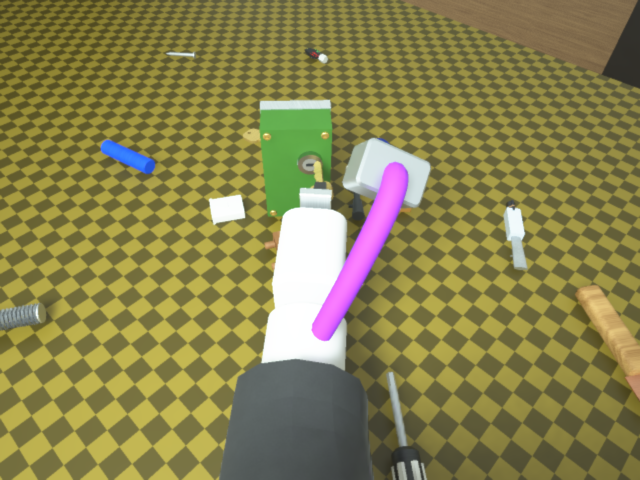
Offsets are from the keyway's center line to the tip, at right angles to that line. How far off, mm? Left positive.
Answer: -5.6 mm
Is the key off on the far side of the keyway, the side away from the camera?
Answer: No
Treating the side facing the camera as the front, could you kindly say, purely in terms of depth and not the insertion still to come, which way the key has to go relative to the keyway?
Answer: Toward the back
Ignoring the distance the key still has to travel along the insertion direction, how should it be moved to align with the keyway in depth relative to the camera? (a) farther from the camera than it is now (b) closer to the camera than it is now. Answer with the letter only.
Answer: a
